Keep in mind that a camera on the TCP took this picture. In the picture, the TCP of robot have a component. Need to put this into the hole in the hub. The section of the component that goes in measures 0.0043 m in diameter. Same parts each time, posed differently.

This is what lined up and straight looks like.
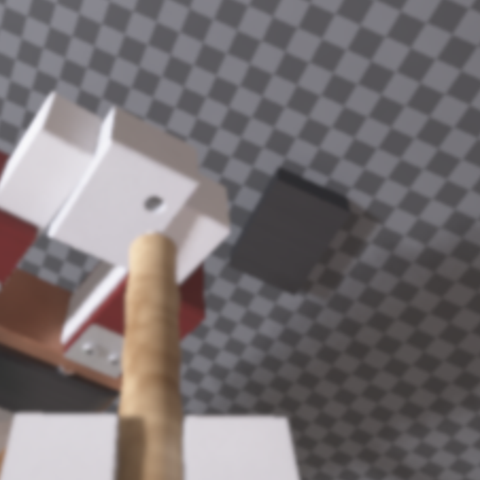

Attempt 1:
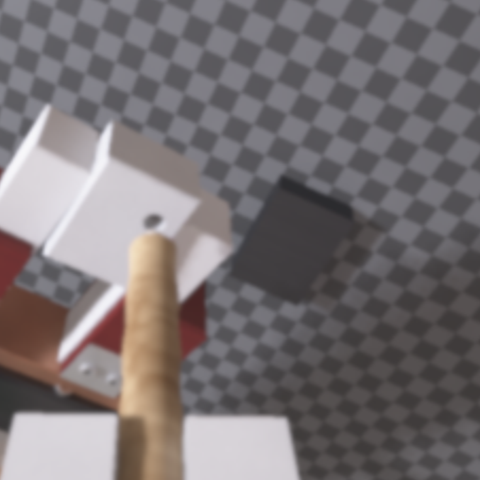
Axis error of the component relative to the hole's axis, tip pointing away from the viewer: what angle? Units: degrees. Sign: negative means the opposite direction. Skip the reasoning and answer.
0.0
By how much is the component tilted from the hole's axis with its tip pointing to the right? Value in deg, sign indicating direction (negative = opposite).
0.0
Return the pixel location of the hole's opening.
(154, 223)

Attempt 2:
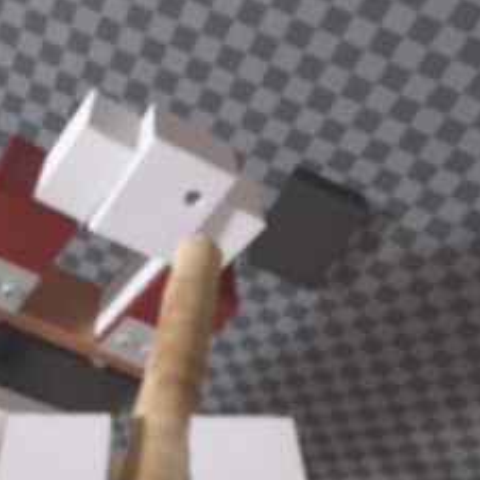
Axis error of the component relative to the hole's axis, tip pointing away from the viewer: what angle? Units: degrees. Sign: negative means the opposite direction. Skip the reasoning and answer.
1.5
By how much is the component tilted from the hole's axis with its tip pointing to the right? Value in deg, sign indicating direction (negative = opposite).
10.7
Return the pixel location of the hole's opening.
(193, 199)

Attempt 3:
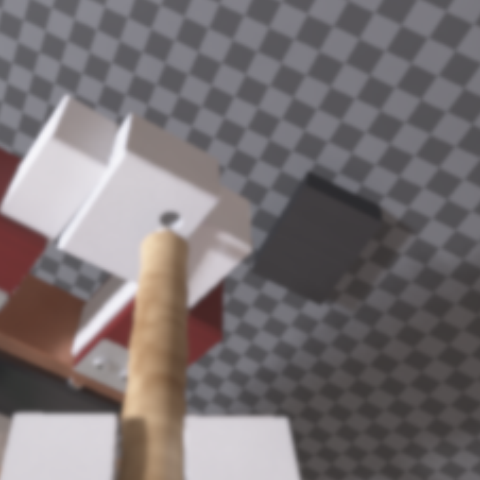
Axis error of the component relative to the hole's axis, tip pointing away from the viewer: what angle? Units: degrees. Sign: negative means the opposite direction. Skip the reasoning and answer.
0.1
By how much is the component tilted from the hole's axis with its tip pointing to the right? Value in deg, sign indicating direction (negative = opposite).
-0.6
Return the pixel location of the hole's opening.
(170, 220)

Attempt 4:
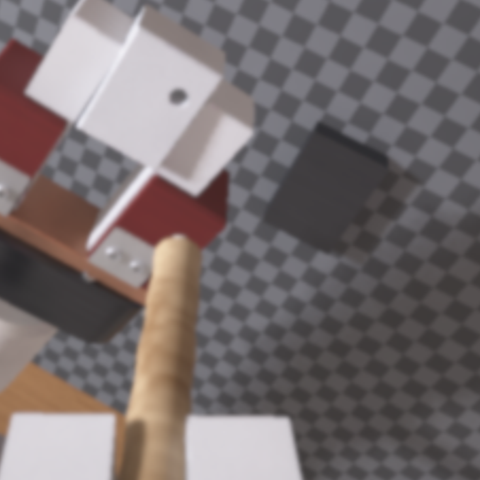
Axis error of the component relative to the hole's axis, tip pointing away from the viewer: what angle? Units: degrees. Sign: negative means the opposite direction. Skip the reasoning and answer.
1.3
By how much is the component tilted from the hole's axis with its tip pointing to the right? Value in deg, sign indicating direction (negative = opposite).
0.1
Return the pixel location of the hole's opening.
(178, 97)

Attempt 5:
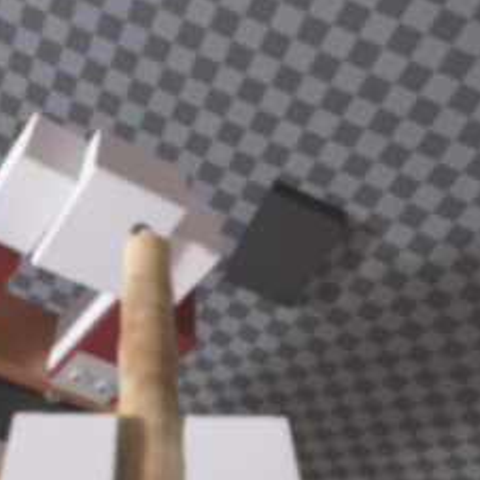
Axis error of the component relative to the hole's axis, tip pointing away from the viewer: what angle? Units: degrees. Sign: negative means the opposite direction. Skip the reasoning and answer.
0.0
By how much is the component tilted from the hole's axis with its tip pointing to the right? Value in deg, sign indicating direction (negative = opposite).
-1.4
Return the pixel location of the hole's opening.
(141, 231)

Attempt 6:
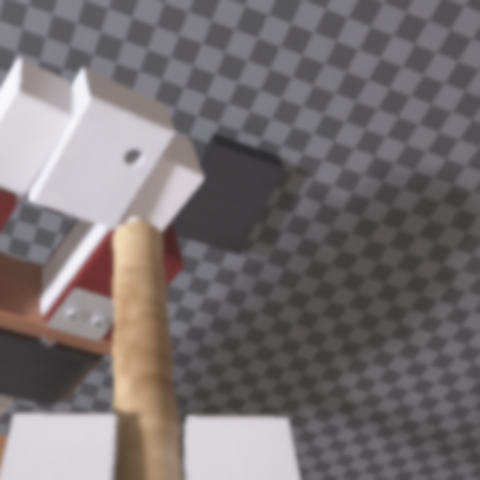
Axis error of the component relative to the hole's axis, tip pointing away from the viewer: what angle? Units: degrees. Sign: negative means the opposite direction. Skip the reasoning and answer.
-3.2
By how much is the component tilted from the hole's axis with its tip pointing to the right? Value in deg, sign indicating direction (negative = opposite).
8.2
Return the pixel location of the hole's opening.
(133, 157)

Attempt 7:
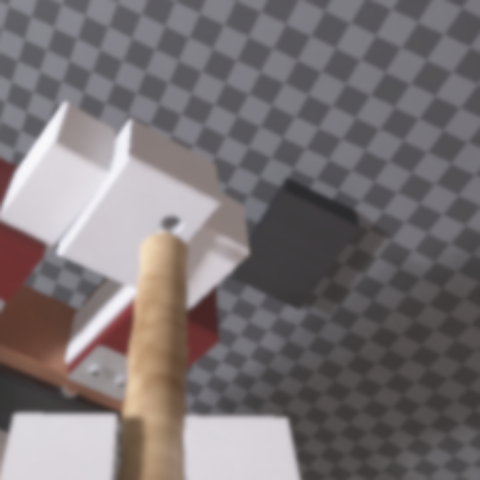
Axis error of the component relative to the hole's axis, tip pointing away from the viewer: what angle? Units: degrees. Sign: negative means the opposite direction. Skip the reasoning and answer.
-0.1
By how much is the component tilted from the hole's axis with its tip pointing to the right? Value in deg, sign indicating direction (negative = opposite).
2.5
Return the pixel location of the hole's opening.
(171, 224)
